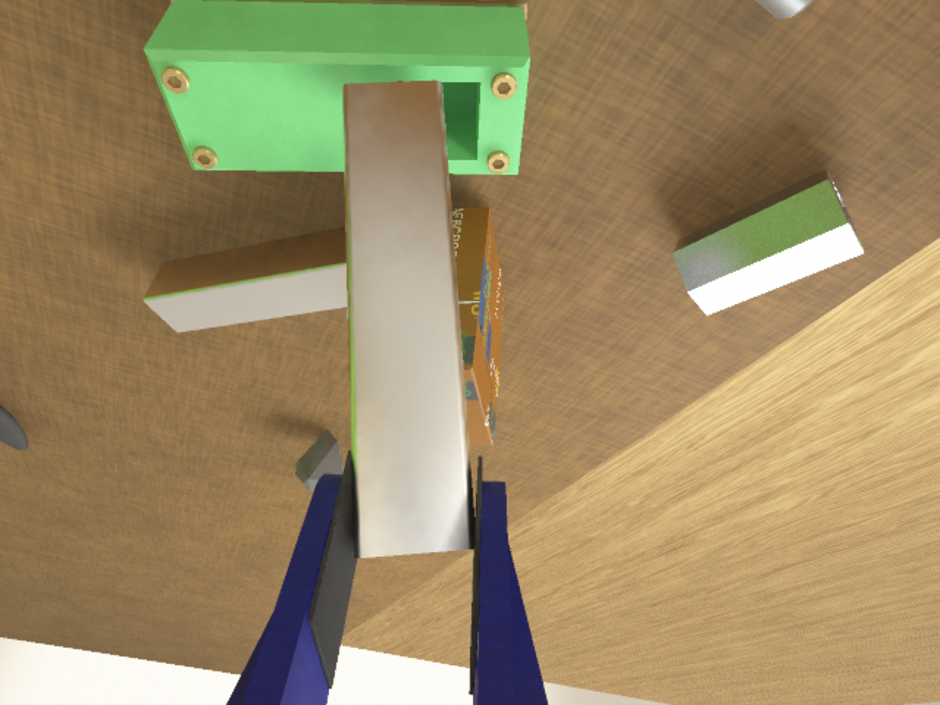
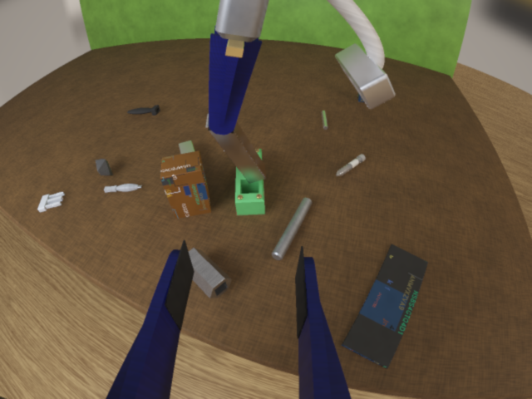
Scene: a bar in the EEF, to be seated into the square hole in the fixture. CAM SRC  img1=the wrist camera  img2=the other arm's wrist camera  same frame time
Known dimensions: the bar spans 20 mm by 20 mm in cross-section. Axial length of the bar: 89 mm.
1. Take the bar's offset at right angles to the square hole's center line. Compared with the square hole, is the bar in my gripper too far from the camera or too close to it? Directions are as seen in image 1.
It's too close to the camera.

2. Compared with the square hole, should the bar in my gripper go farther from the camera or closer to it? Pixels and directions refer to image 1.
It should go farther from the camera.

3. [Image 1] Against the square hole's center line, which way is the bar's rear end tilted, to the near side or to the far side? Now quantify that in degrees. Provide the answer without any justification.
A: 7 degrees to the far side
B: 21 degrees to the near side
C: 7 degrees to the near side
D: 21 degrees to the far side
D

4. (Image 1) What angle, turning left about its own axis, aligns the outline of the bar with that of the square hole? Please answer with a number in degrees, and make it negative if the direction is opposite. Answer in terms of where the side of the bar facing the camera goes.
0

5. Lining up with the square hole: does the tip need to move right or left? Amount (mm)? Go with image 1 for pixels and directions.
9 mm right
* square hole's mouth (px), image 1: x=435, y=122
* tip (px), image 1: x=395, y=114
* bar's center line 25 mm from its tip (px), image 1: x=401, y=220
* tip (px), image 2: x=257, y=173
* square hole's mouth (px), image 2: x=249, y=186
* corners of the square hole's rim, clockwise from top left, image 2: x=240, y=179, x=258, y=178, x=259, y=193, x=240, y=193
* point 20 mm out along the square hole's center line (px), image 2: x=248, y=173
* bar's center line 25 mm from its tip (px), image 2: x=247, y=160
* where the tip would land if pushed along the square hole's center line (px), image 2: x=257, y=180
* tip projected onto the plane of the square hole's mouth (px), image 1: x=398, y=87
